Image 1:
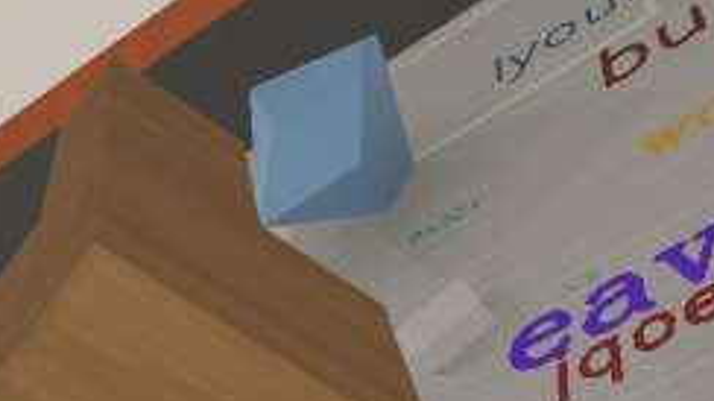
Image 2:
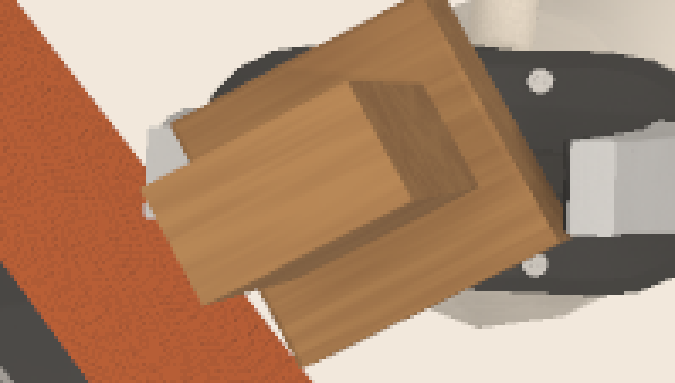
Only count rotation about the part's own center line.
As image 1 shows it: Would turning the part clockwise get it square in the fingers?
No
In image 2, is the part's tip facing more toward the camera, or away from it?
Toward
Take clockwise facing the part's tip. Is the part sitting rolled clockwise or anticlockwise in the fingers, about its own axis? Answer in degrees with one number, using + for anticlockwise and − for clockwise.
29.7
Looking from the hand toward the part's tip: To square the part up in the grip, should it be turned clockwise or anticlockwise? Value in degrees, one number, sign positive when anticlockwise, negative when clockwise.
29.7
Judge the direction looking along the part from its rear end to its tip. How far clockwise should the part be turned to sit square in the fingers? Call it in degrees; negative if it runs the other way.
-29.7
